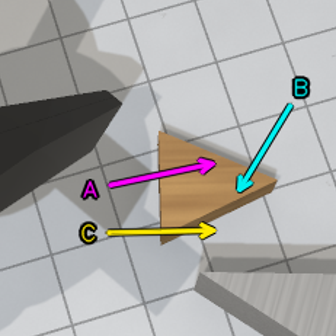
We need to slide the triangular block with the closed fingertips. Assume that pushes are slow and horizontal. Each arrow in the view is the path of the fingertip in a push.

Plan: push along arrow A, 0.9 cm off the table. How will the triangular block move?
It slides, and turns clockwise by about 40° (seen from above).

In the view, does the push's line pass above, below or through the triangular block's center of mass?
Above it

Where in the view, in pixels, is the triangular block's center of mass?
(198, 187)

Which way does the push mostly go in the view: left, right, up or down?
right
